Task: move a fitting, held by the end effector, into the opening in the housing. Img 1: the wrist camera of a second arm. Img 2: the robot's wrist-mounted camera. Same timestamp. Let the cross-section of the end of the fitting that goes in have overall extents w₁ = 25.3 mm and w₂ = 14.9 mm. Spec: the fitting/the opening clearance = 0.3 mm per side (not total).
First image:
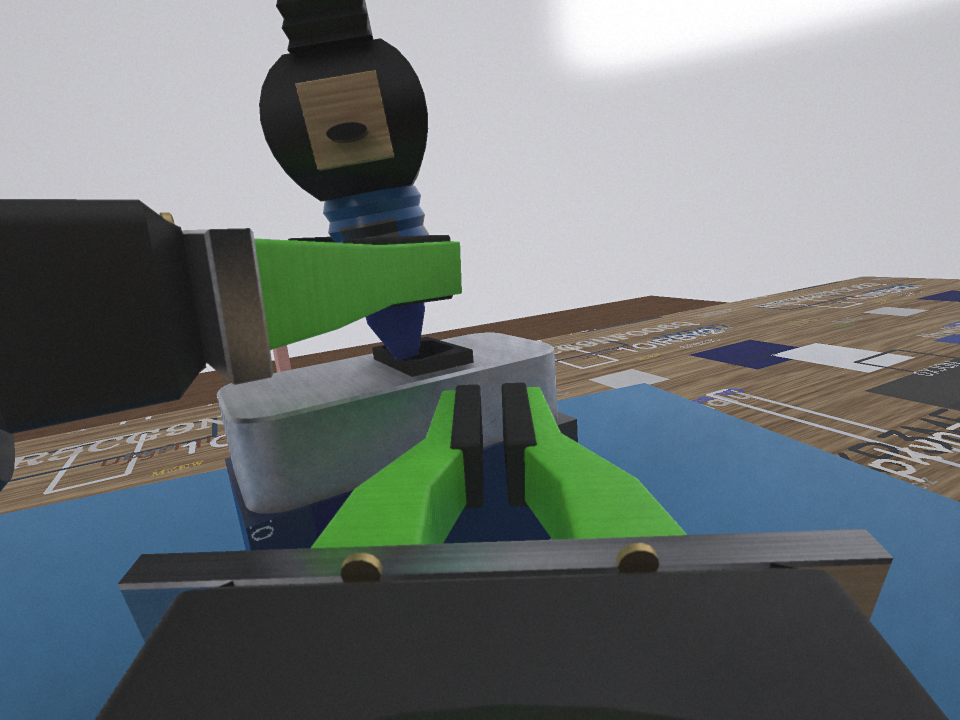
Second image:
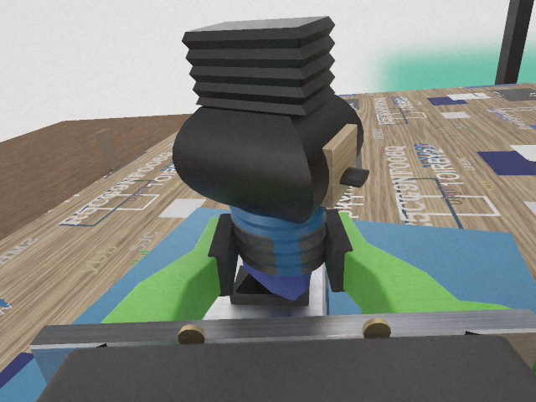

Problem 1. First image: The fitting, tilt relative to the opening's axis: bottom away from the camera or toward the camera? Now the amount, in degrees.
away, 3.1°
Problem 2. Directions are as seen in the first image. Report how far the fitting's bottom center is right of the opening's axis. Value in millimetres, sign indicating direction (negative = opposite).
-3.6
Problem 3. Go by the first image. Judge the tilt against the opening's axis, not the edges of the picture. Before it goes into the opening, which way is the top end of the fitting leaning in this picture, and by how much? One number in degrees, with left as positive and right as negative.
5.7°
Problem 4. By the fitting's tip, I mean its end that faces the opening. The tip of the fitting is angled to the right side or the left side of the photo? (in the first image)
It is angled to the right side.
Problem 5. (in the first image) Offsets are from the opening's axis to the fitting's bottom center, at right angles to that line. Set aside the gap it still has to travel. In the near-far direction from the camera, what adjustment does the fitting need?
Move it farther from the camera.
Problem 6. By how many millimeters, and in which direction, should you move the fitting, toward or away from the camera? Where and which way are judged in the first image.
8.4 mm away from the camera
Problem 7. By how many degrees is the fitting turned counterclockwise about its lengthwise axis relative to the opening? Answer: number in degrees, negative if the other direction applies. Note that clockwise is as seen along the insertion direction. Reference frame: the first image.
-24.3
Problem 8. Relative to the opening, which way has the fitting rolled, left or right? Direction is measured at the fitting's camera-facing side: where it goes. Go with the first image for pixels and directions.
left
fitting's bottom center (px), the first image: (407, 353)
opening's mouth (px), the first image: (419, 348)
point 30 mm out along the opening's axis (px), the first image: (407, 243)
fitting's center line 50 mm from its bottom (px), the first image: (363, 162)
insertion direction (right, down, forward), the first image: [0.09, 0.96, 0.25]
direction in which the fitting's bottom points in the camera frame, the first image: [0.18, 0.93, 0.32]
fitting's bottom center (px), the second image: (285, 290)
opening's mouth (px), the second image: (271, 280)
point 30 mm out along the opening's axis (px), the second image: (263, 213)
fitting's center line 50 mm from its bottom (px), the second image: (272, 172)
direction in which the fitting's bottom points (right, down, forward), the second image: [0.10, 0.83, 0.54]
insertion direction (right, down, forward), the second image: [0.10, 0.89, 0.44]
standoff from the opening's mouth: 0.7 mm
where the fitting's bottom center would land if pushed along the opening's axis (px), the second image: (285, 292)
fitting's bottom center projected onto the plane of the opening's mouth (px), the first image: (407, 355)
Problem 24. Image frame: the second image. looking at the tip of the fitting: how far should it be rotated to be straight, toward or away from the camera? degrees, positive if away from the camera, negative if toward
-6.5°
